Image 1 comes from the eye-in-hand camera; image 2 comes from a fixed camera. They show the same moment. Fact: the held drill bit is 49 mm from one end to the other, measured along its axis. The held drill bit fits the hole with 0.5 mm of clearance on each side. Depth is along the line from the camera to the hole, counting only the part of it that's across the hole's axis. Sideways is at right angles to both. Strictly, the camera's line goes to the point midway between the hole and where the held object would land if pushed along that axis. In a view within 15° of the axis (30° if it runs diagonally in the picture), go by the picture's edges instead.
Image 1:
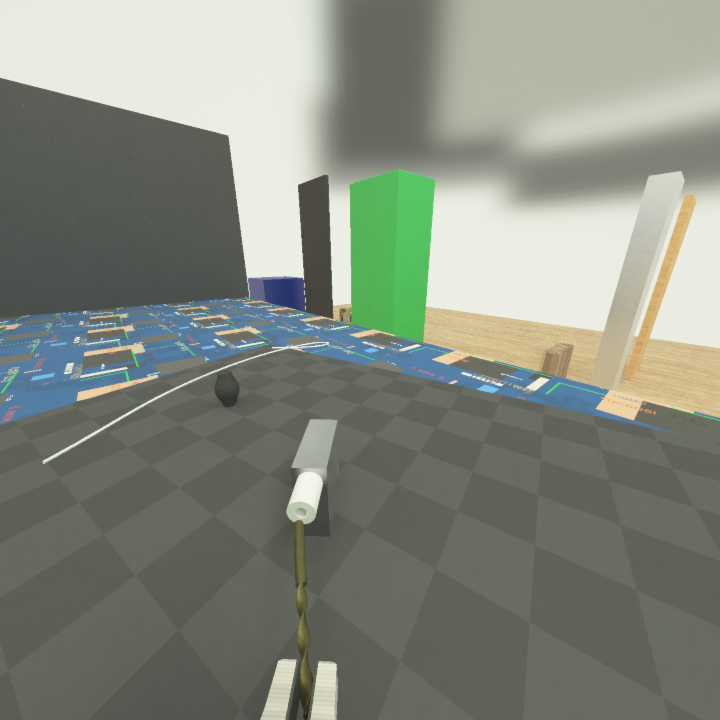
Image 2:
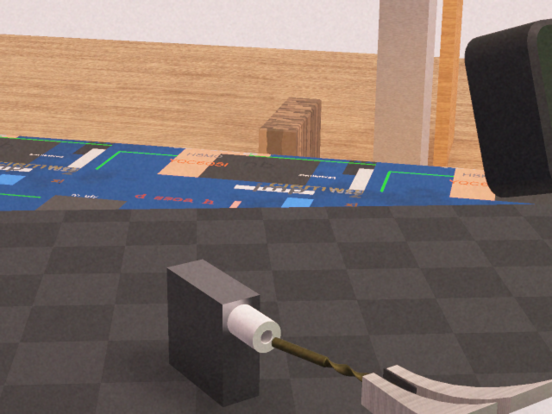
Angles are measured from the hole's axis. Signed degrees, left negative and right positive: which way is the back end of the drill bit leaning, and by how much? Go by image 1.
+16°
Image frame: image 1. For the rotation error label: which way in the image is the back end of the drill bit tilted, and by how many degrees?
Right, 16°
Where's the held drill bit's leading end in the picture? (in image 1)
x=298, y=522
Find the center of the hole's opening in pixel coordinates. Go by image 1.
x=301, y=513
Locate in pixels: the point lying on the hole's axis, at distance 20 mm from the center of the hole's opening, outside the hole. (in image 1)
x=286, y=565
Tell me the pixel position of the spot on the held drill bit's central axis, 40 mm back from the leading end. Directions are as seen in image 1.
x=305, y=662
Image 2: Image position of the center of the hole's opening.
x=266, y=337
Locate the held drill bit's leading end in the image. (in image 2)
x=274, y=341
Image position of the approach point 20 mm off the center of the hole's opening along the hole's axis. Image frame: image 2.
x=301, y=360
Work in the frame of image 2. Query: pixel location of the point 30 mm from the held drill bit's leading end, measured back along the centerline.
x=347, y=370
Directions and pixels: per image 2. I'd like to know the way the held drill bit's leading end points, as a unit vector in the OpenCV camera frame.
[-0.77, -0.22, 0.59]
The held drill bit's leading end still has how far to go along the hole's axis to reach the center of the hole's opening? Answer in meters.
0.0043 m
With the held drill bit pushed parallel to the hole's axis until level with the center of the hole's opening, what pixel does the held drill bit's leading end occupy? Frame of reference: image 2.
x=266, y=337
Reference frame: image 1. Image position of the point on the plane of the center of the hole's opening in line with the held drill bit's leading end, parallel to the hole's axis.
x=301, y=513
